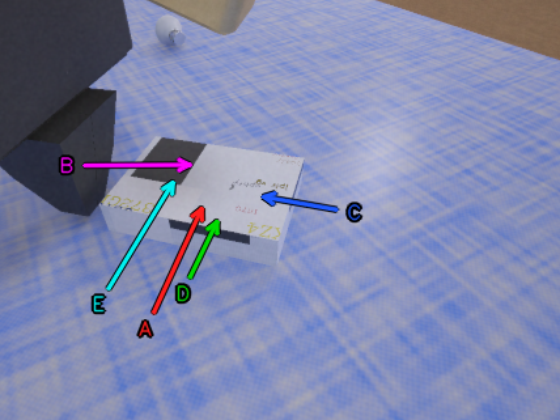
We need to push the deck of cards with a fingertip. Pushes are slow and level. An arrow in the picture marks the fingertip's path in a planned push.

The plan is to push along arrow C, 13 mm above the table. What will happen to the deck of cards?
It slides along with almost no turn.
